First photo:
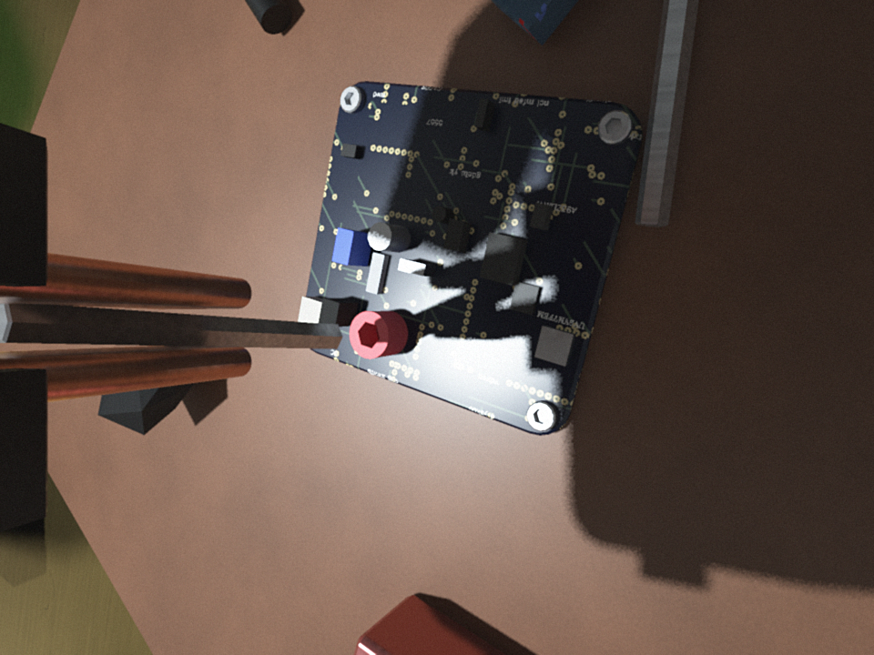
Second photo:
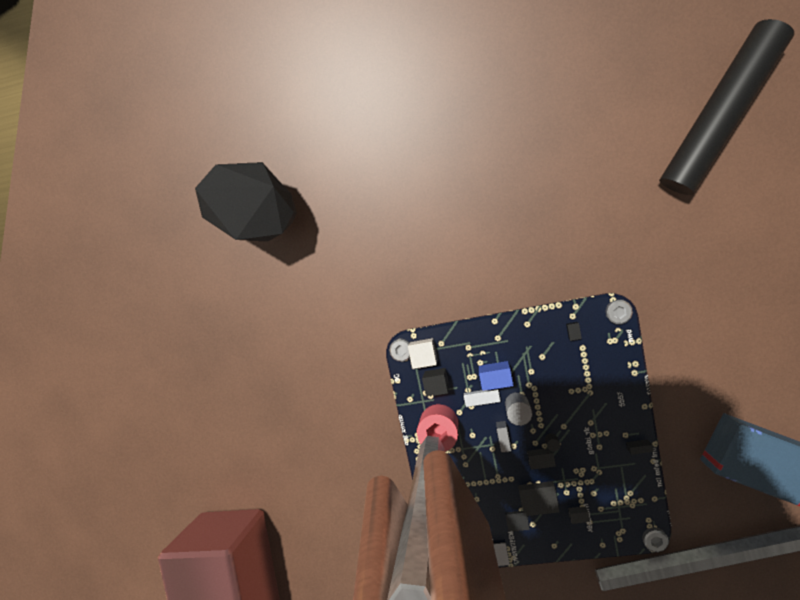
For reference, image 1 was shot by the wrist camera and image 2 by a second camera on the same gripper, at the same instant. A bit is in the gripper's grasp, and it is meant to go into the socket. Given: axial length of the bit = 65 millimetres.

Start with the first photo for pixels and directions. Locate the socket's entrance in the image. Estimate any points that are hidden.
(368, 335)
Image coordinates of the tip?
(333, 336)
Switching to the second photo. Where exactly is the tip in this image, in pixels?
(432, 446)
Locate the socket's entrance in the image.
(437, 434)
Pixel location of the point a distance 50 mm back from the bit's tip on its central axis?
(419, 545)
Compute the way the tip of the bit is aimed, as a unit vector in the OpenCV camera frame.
[0.09, -0.03, 1.00]
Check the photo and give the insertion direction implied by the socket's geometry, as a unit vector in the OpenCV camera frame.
[0.14, -0.13, 0.98]
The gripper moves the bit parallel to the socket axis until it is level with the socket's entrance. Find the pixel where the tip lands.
(435, 429)
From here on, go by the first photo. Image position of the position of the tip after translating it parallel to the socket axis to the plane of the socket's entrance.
(364, 333)
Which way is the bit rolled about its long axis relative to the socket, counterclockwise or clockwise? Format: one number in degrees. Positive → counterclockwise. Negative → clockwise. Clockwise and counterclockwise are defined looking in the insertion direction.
15
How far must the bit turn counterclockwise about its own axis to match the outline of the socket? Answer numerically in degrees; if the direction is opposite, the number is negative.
-15
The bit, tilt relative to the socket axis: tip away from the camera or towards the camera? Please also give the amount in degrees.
Towards, 4 deg
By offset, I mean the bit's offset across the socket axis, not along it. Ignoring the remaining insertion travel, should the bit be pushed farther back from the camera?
No.
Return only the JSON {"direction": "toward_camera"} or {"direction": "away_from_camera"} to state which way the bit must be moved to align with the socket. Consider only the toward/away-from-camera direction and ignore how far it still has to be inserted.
{"direction": "toward_camera"}
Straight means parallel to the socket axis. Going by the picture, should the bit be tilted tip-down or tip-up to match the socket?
tip-up
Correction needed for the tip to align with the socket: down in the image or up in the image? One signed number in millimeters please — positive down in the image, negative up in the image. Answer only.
0.4
